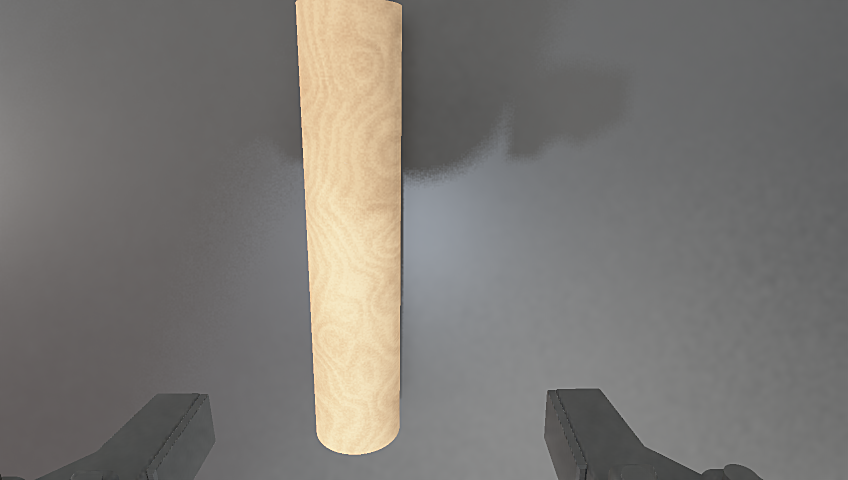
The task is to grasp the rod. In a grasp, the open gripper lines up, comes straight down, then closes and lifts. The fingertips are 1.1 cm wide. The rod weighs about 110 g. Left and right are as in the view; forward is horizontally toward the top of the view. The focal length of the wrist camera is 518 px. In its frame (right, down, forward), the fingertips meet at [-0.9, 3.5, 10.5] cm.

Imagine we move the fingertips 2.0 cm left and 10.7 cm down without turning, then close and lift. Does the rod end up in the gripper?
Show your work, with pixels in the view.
Open fingertips: [266, 252] and [434, 250]
Their height above the table: 2.2 cm
Way in: clear.
The fingers overlap it by 1.5 cm from their tips.
Width at the pads: 3.6 cm
Once gripped, the pads press on it about 15° from head-on.
Weight: about 110 g
Center of mass: [354, 241], 0.3 cm horizontally from the middle of where it's gripped
The pads can hold that.
Answer: Yes.

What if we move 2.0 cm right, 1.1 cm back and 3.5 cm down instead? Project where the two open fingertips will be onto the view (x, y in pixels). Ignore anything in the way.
[341, 372] and [587, 369]
